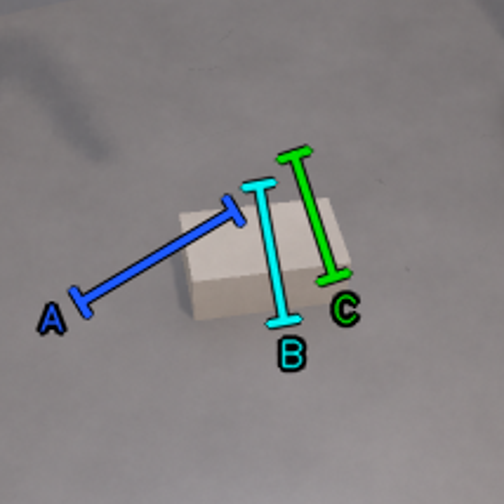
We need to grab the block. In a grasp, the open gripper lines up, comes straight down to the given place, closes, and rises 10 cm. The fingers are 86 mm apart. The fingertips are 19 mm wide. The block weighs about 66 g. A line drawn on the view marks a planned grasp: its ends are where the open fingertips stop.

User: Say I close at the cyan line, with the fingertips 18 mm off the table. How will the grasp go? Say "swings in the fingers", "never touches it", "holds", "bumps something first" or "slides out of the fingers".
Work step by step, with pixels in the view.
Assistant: Open fingertips: [258, 185] and [284, 321]
Way in: clear.
The fingers overlap it by 7 mm from their tips.
Width at the pads: 42 mm
Once gripped, the pads press on it head-on.
Weight: about 66 g
Center of mass: [262, 257], 3 mm horizontally from the middle of where it's gripped
The pads can hold that.
Answer: holds
